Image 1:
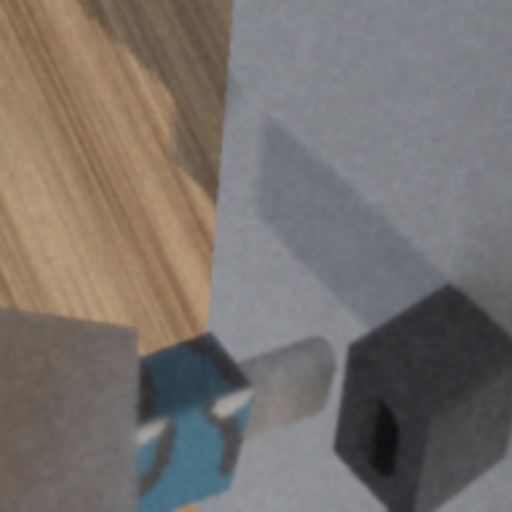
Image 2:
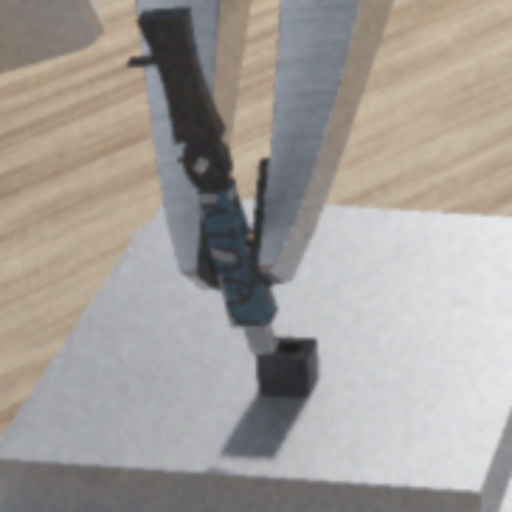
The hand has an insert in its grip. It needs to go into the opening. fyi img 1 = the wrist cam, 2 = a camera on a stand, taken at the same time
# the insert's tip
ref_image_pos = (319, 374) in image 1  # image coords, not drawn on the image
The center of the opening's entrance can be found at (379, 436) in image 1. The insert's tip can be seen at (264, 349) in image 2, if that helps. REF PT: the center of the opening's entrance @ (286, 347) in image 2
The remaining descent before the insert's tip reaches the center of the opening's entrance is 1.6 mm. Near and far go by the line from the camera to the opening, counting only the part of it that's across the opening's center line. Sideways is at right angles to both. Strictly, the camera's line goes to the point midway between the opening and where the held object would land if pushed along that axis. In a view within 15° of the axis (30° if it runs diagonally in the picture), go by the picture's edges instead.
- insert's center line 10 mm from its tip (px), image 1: (158, 432)
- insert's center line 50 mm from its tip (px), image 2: (186, 91)
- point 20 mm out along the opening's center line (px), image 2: (280, 241)
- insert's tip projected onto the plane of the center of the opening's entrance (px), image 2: (264, 358)
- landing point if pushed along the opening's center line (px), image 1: (341, 360)

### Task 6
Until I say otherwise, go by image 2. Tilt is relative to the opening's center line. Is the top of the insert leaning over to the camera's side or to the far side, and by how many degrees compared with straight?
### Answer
To the camera's side, 2 degrees.

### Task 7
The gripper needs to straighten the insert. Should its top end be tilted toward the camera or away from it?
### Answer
away

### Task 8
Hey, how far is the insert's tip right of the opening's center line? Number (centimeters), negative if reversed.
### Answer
-0.35

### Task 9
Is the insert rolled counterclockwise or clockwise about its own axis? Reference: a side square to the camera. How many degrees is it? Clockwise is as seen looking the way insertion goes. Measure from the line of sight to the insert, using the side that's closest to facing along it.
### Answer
Can't tell exactly from this view: somewhere between 36 deg clockwise and 5 deg counterclockwise. A closer look or another angle would help.

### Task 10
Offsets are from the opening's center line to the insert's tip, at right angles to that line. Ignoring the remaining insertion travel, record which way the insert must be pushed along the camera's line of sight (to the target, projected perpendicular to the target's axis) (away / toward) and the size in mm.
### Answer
Away, 2.3 mm

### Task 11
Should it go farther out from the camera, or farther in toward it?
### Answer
Farther out from the camera, 2.3 mm.

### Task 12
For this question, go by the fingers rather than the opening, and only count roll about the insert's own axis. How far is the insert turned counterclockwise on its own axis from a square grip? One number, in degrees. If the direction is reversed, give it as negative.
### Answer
-1

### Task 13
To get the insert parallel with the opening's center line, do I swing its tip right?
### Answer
no

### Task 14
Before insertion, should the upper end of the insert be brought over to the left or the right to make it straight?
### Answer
right
